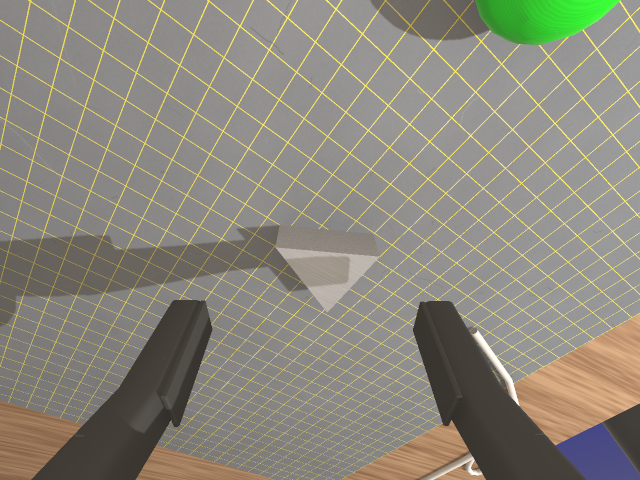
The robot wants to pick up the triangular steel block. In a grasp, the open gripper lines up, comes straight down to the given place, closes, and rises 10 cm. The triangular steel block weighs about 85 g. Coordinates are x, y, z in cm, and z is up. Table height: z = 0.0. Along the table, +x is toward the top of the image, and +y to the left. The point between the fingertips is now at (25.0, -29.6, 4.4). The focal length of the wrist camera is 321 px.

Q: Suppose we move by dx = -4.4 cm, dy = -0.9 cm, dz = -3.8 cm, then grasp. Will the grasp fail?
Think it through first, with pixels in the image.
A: Open fingertips: (265, 320) and (398, 321)
Their height above the table: 0.7 cm
Way in: clear.
Between the pads: nothing. They close 0.9 cm to the side of it.
Answer: Yes.

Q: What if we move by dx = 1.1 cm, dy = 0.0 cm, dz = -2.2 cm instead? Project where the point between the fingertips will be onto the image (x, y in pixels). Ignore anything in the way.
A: (313, 248)

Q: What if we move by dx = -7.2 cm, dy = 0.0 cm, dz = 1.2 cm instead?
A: (315, 460)

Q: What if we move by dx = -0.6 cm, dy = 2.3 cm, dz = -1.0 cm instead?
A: (247, 306)
